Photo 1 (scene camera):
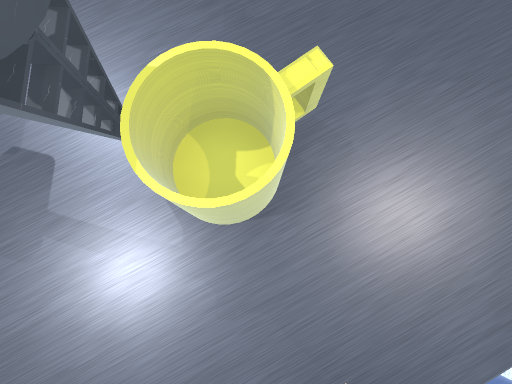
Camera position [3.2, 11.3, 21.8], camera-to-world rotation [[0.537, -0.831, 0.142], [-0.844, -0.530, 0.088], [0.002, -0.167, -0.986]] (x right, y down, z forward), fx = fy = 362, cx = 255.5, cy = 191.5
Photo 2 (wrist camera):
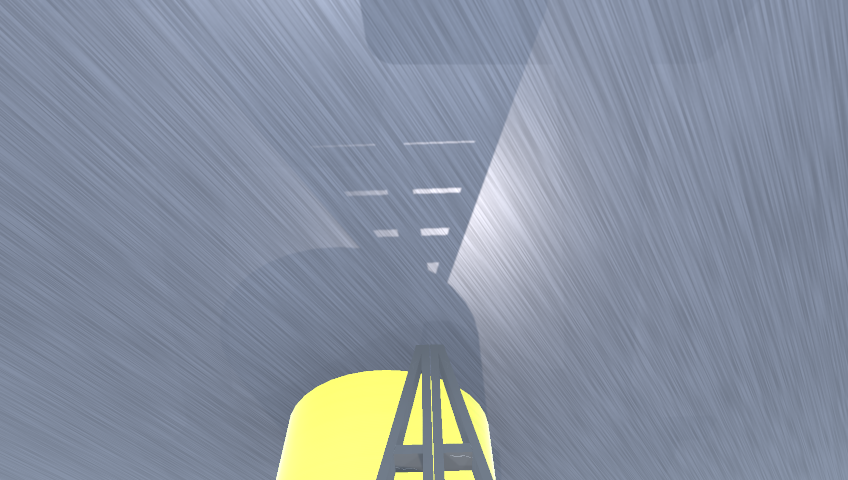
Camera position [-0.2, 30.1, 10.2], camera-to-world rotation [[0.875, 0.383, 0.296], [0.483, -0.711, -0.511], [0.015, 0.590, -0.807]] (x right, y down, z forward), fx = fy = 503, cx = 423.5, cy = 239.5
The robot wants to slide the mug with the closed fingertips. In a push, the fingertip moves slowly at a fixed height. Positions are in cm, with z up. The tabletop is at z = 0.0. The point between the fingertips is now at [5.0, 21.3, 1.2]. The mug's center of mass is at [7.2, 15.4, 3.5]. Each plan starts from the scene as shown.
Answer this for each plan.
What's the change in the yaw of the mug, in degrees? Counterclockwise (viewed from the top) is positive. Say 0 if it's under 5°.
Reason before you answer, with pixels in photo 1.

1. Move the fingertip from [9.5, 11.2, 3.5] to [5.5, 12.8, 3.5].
Center of mass: [229, 146]
Path: [319, 151] to [253, 198]
Looking along the push, its line passes 3.0 cm left of the center of mass.
Pushing on the left turns it clockwise.
Answer: -28

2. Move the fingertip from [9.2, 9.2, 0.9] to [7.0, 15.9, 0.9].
Center of mass: [229, 146]
Path: [339, 186] to [223, 157]
Looking along the push, its line passes 0.1 cm left of the center of mass.
That leaves almost no lever to turn it.
Answer: 0

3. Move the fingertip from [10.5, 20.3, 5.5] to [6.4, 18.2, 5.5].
Center of mass: [229, 146]
Path: [179, 29] to [168, 117]
Looking along the push, its line passes 2.8 cm right of the center of mass.
Pushing on the right turns it counterclockwise.
Answer: 29

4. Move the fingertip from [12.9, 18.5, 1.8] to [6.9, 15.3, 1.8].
Center of mass: [229, 146]
Path: [240, 50] to [230, 159]
The line of the push goes through the center of mass.
That leaves almost no lever to turn it.
Answer: 0
